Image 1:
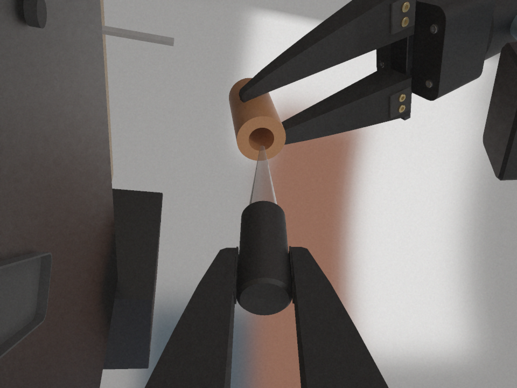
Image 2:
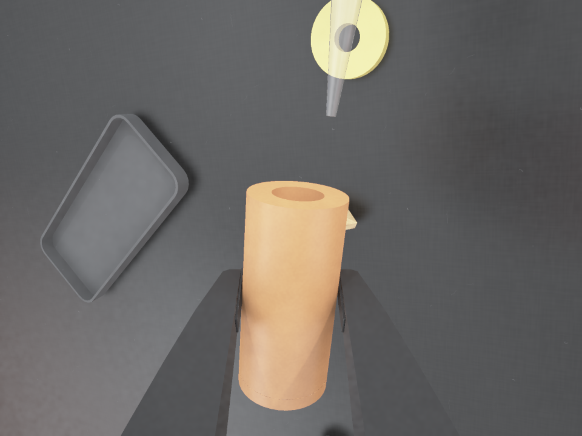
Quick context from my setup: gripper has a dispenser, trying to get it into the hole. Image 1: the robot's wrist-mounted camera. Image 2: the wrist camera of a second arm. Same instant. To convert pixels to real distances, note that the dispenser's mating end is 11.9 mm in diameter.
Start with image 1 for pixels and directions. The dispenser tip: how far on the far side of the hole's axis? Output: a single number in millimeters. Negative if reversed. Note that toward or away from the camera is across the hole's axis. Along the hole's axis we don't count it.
-6

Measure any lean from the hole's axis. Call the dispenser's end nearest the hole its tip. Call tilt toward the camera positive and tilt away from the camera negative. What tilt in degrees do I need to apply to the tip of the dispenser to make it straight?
+3°

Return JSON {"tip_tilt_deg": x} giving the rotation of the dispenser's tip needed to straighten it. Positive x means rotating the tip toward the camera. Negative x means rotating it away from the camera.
{"tip_tilt_deg": 3}

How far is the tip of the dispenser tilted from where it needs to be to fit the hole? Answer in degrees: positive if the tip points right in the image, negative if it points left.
+7°

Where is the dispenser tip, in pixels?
(262, 147)

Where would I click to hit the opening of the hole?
(261, 139)

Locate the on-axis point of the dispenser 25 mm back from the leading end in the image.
(262, 176)

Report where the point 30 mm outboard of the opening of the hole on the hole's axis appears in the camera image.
(270, 169)

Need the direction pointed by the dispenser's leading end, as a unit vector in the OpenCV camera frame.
[0.00, -0.59, 0.81]

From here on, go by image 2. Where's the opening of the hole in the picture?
(298, 193)

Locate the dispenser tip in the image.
(330, 116)

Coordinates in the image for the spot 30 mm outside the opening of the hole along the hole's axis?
(308, 69)

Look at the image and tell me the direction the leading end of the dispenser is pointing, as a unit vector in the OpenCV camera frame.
[-0.12, 0.97, 0.21]

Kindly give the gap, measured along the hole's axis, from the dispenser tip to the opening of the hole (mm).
20

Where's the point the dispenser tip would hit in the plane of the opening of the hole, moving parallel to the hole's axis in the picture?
(322, 194)

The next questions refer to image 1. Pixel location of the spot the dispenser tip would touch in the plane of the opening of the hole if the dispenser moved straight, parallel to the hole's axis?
(256, 129)

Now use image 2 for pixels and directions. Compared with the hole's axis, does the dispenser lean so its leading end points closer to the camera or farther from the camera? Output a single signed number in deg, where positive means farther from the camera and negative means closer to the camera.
-8

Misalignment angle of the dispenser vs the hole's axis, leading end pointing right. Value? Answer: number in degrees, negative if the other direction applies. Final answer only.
-2

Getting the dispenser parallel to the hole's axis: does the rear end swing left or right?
Left
